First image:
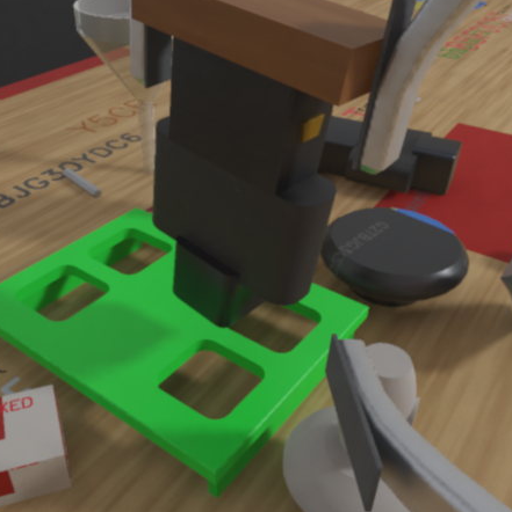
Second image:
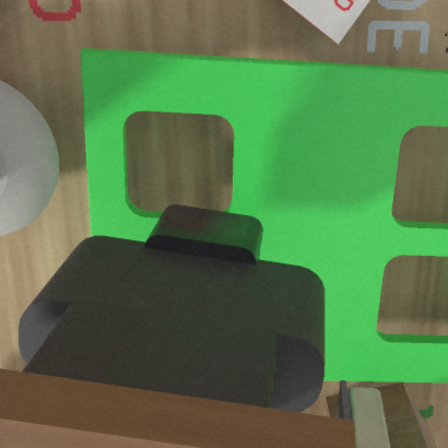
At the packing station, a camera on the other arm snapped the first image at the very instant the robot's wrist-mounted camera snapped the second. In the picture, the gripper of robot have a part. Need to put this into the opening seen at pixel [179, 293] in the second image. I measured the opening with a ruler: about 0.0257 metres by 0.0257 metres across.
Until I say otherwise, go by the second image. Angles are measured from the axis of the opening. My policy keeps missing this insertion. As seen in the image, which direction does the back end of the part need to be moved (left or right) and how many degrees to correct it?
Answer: Right, 6 degrees

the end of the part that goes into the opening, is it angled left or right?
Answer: right

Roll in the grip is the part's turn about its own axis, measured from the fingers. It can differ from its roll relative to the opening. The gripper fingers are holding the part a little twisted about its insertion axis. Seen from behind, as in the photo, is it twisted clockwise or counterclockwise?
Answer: Clockwise

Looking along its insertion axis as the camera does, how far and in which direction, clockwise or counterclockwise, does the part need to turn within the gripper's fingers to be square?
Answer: It needs to turn 5° counterclockwise in the fingers.

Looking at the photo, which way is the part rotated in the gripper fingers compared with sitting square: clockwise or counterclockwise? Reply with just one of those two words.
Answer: clockwise

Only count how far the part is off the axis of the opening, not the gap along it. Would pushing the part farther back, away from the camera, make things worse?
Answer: No

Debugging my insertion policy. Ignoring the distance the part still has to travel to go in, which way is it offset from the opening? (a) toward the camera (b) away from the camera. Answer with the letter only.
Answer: a

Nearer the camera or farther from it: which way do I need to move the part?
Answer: Farther from it.

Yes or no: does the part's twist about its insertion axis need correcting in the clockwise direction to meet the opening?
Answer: No

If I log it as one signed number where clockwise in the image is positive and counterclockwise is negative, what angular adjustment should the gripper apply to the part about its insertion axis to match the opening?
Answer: -5°

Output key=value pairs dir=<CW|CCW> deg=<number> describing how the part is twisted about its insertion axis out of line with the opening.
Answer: dir=CW deg=5

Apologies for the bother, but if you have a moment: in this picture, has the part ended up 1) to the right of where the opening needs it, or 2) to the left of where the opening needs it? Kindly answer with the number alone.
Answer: 1
